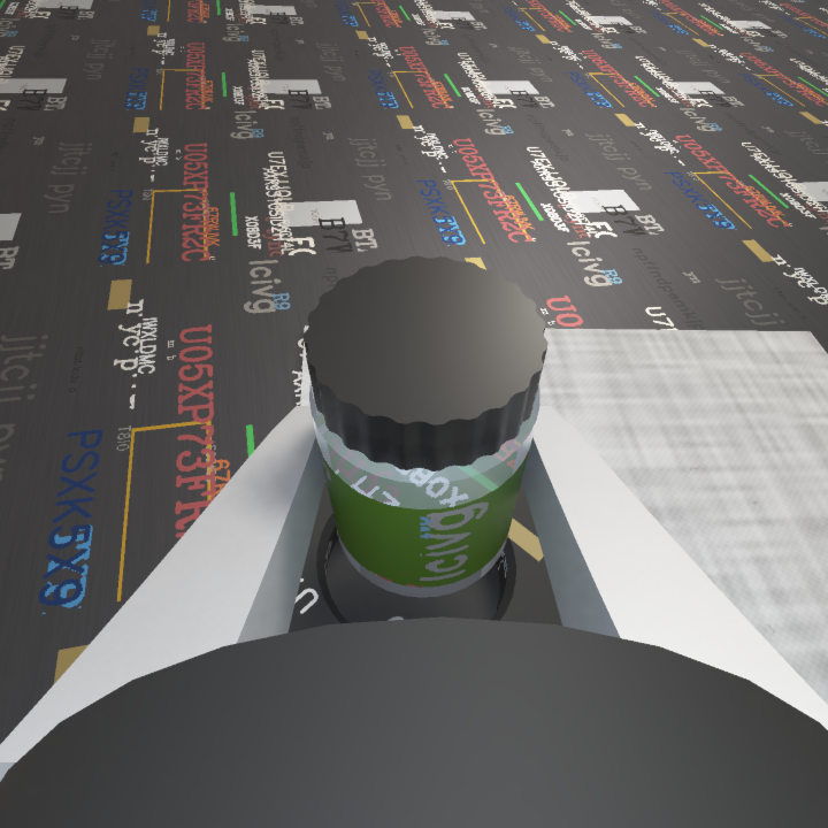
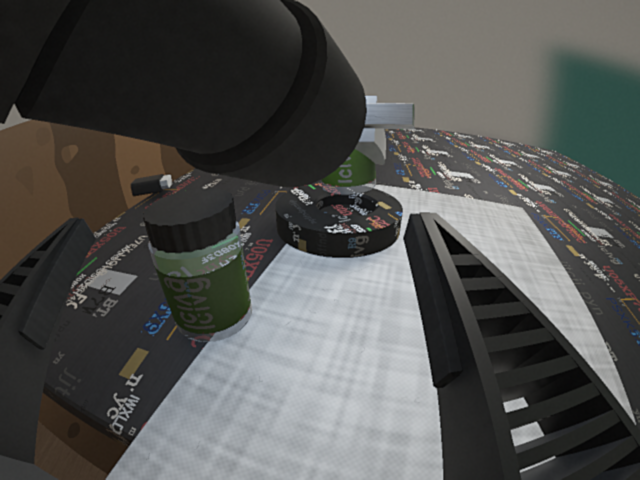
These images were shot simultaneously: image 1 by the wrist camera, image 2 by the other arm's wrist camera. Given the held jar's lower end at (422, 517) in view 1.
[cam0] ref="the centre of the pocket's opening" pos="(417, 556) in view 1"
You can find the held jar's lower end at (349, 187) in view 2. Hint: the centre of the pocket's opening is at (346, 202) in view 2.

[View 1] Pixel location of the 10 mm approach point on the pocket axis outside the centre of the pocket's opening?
(421, 537)
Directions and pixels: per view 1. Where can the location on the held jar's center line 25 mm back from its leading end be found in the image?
(423, 459)
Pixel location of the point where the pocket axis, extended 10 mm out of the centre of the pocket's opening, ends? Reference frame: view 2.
(346, 190)
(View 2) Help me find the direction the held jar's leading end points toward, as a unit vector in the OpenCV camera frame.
[0.09, 0.87, 0.48]
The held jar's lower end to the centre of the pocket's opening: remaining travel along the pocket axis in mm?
11.2 mm
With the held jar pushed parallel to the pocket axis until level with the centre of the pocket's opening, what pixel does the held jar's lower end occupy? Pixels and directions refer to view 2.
(348, 200)
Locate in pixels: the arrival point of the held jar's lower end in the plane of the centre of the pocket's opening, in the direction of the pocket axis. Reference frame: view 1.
(418, 540)
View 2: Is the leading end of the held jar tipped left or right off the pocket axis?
Right
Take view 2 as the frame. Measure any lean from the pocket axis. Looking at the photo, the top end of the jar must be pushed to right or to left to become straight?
right
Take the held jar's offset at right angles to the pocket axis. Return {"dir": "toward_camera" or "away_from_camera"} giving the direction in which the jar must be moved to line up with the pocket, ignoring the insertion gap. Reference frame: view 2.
{"dir": "toward_camera"}
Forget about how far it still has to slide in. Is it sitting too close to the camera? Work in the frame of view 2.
No
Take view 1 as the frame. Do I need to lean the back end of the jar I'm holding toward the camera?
No.
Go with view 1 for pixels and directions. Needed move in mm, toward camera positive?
4.7 mm
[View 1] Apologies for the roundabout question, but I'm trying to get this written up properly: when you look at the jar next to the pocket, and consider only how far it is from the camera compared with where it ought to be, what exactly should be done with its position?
Move it closer to the camera
